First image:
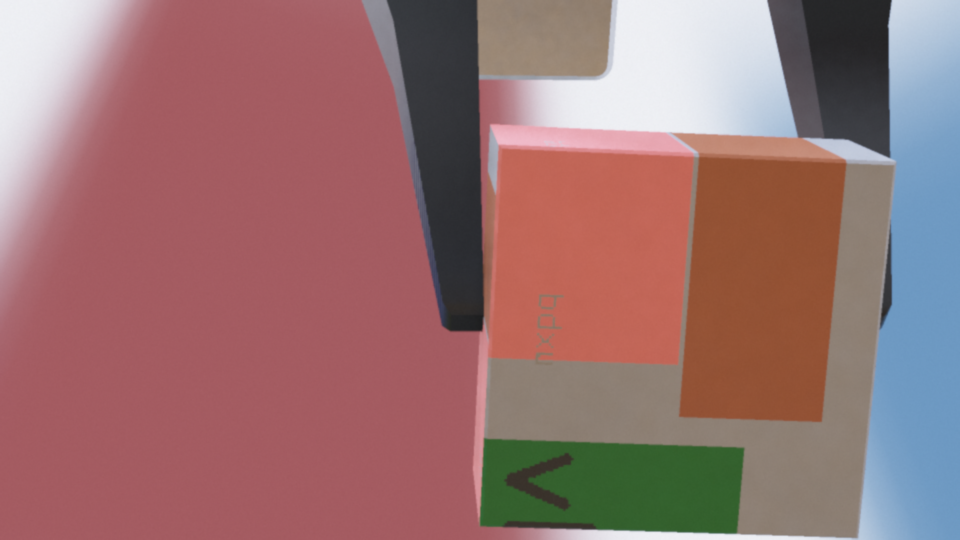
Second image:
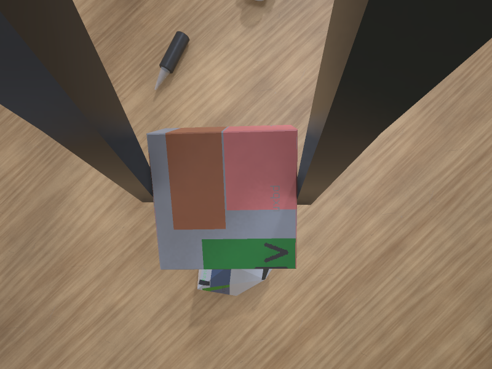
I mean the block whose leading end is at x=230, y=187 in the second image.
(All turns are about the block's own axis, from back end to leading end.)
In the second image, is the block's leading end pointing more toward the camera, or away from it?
away

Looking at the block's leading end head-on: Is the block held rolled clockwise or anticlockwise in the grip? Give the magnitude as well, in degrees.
2° clockwise
